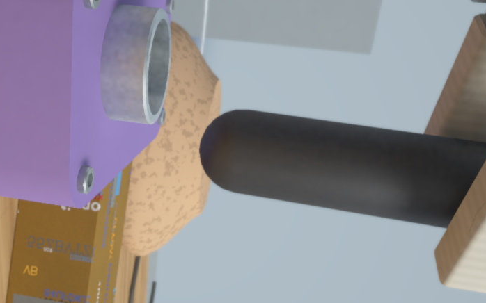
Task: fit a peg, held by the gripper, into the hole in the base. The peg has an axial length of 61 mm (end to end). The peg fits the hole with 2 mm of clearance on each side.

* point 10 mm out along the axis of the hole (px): [213, 74]
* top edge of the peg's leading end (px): [202, 136]
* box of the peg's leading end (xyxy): [199, 137, 202, 153]
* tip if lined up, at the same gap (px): [216, 74]
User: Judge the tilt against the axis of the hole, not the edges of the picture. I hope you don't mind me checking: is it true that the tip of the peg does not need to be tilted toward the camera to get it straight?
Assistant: No
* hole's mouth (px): [159, 68]
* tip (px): [200, 145]
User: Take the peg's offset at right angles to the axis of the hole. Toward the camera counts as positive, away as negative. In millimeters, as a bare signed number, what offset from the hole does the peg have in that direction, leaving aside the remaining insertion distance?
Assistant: 11
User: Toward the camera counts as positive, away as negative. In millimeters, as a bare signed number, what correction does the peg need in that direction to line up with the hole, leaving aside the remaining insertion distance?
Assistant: -11
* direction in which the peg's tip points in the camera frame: [-0.97, -0.16, 0.17]
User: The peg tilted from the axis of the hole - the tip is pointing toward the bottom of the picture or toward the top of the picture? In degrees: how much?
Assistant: up, 1°
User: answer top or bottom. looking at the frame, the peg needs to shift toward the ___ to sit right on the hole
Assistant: top
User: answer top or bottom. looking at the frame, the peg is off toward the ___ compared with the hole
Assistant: bottom
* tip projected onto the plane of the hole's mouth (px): [137, 136]
